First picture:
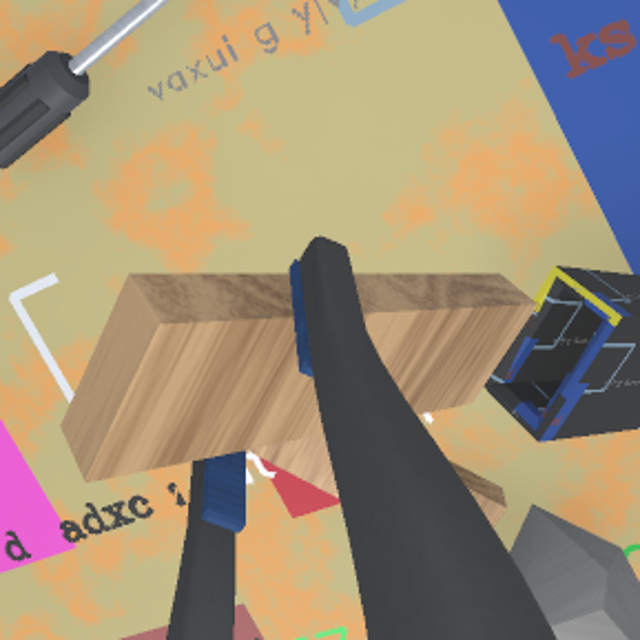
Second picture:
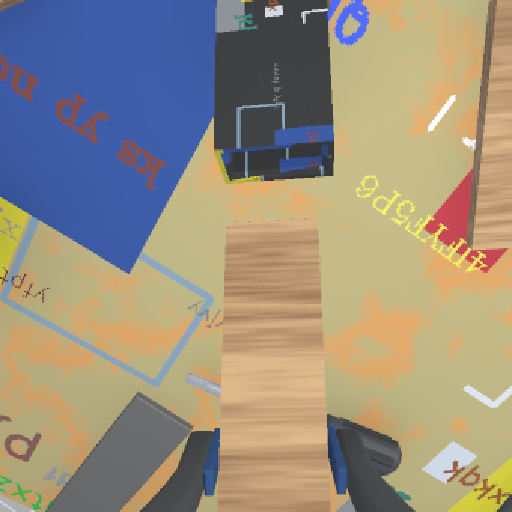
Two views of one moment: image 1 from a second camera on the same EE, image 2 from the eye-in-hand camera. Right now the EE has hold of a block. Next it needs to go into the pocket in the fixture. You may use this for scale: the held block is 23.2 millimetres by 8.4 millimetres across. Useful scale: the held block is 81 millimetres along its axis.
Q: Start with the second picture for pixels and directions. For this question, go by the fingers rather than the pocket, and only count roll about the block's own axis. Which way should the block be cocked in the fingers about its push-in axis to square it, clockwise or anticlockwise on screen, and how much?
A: clockwise, 5°
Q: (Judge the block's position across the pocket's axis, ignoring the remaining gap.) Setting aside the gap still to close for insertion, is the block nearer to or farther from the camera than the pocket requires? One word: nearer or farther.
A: farther
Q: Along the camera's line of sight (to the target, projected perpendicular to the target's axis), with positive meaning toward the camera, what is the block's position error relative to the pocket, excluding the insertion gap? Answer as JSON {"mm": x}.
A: {"mm": -2}
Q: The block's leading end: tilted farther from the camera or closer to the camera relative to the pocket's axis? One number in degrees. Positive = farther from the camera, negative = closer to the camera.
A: 5
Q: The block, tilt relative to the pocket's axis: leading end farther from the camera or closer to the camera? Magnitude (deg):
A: Farther, 5°
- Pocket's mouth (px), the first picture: (546, 352)
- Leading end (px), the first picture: (486, 338)
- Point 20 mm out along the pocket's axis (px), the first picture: (484, 353)
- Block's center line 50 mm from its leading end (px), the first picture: (296, 358)
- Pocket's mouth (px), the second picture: (276, 163)
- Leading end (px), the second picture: (273, 229)
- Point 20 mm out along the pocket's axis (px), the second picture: (277, 232)
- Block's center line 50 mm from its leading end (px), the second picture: (274, 421)
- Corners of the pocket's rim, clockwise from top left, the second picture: (227, 156), (322, 148), (322, 170), (234, 177)
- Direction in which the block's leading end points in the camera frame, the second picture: [0.00, -0.94, 0.34]
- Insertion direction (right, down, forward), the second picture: [-0.01, -0.97, 0.26]
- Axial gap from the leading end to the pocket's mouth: 18 mm
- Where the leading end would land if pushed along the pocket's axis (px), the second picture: (272, 169)
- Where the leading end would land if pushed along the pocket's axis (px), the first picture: (540, 339)
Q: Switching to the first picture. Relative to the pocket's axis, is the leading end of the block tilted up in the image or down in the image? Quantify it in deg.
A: Up, 3°
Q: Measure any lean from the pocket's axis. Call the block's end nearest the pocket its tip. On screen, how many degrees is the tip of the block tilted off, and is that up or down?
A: 3°, up
